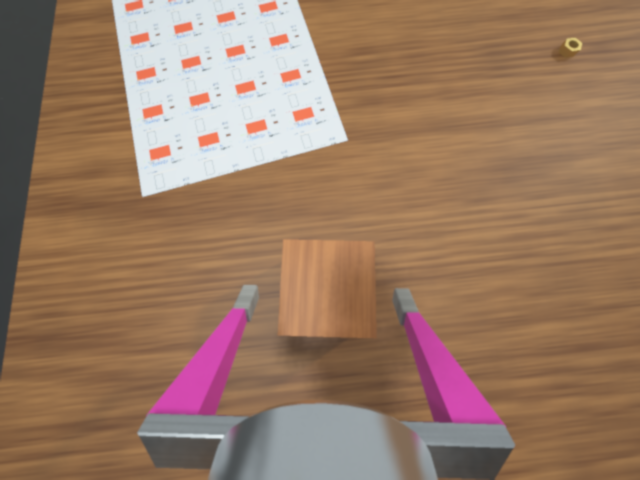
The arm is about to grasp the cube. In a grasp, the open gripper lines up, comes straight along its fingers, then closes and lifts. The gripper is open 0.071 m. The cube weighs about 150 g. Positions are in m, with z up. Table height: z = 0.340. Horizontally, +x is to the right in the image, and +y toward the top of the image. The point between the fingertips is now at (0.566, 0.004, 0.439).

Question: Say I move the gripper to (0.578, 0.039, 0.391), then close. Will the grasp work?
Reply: No

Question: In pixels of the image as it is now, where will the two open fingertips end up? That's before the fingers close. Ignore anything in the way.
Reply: (291, 245) and (389, 247)
